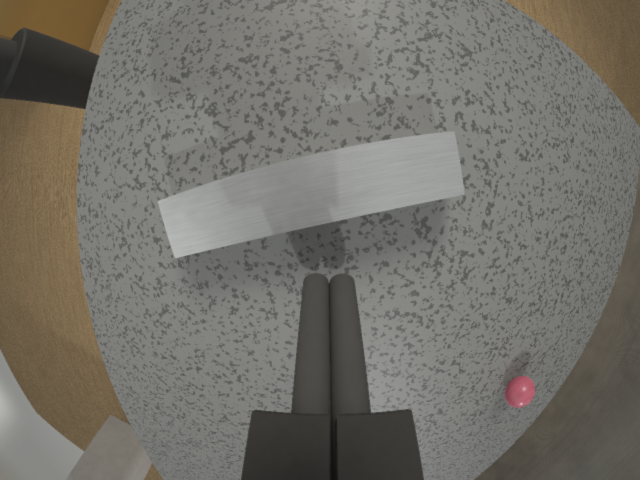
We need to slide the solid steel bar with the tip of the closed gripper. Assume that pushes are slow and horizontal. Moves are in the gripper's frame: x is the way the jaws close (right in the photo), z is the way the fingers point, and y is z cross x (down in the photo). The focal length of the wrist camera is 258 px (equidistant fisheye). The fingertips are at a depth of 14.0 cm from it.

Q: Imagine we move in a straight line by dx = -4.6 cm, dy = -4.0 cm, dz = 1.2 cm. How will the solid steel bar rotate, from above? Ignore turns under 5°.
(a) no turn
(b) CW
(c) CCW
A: b
